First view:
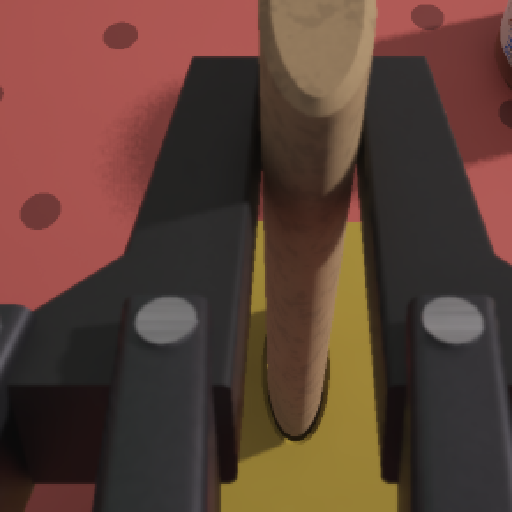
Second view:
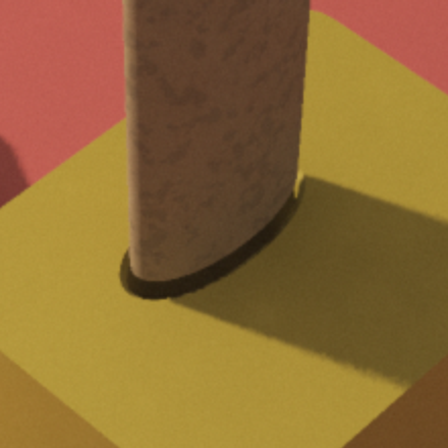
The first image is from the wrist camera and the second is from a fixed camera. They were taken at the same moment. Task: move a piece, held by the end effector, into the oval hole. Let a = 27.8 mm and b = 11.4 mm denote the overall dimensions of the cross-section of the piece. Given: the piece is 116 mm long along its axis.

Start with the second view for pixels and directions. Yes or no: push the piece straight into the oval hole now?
Yes. It's lined up and straight, so slide it straight in.
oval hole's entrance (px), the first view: [296, 365]
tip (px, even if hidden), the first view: [295, 364]
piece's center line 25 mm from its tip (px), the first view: [298, 321]
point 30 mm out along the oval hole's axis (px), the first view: [299, 313]
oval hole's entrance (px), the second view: [214, 227]
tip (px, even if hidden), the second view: [215, 221]
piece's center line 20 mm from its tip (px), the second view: [218, 107]
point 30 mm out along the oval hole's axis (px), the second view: [218, 51]
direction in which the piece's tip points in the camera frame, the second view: [-0.04, 0.55, 0.83]
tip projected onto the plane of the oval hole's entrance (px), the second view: [215, 227]
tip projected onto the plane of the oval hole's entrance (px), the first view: [295, 366]
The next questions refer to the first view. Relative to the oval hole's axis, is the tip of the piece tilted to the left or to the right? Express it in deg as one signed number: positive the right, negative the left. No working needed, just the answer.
0
